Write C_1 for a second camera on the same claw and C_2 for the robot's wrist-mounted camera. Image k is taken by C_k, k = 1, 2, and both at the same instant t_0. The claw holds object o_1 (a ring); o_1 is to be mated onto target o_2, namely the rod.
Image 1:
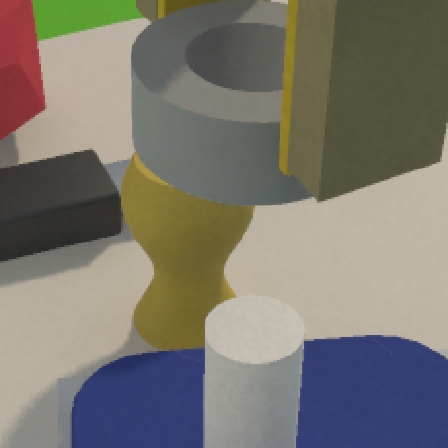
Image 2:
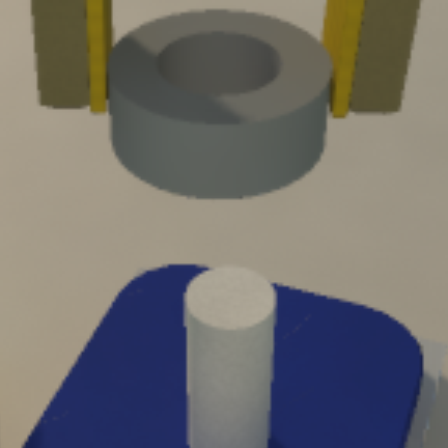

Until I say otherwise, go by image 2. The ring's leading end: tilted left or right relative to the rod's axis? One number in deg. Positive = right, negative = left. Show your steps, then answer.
Leading end at [217, 136]
10 mm back along its center line: [219, 59]
If it were straight, that would be at [218, 60]
The difference has a component of 1.2 px right
At about 9.24 px/mm, that's 1.2 / 9.24 = 0.1 mm
Its tail end leans asin(0.1 / 10) = 1° that way, so its leading end points left
=> -1
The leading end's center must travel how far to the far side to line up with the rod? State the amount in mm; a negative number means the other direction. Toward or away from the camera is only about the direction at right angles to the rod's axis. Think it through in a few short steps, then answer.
Image 2: leading end at [217, 136], rod at [230, 296]
Image 1: leading end at [249, 137], rod at [254, 328]
Let g be the gap along the axis, d the offset away from image 2's camera, and s the offset to the right in image 2
s ≈ -1.8 mm
In image 2 it looks 18.3 mm out along the axis: 0.72 g + 0.69 d + 0.01 s = 18.3
In image 1 it looks -1.4 mm across the axis (right is positive): 0.88 d + 0.48 s = -1.4
Solving: g = 26.0 mm, d = -0.6 mm
=> 0.6
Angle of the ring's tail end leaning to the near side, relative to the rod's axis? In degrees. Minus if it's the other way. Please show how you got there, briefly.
If it were straight, the ring would be seen about 55° from end-on
It's seen about 56° from end-on
Its tail end leans 56 - 55 = 1° to the far side, so its leading end points to the near side
=> -1
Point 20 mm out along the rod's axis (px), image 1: [259, 190]
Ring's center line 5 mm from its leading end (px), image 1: [251, 96]
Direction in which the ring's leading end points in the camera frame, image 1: [-0.03, 0.79, 0.62]
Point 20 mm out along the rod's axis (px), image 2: [232, 174]
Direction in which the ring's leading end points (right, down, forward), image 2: [0.01, 0.78, 0.62]
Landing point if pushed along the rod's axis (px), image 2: [217, 299]
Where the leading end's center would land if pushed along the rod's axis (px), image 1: [243, 320]
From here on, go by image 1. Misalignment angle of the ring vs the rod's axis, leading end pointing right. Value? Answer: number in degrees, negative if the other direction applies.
-1
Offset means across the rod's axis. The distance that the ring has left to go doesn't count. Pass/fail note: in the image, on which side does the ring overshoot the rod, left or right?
Left
